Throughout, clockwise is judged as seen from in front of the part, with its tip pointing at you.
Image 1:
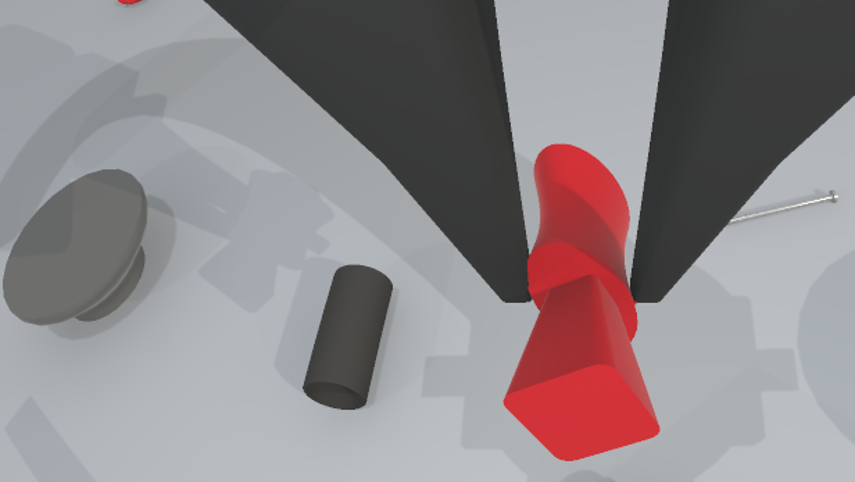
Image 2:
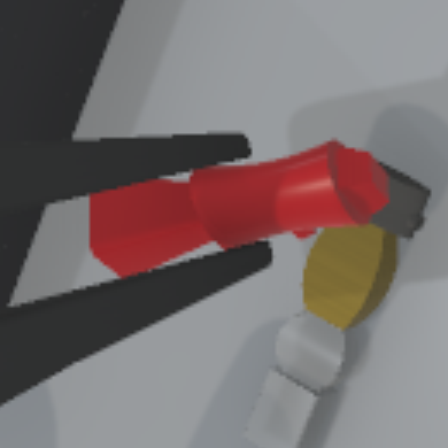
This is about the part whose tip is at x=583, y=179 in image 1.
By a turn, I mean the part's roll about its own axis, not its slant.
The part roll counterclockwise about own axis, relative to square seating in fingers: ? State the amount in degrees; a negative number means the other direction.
-28
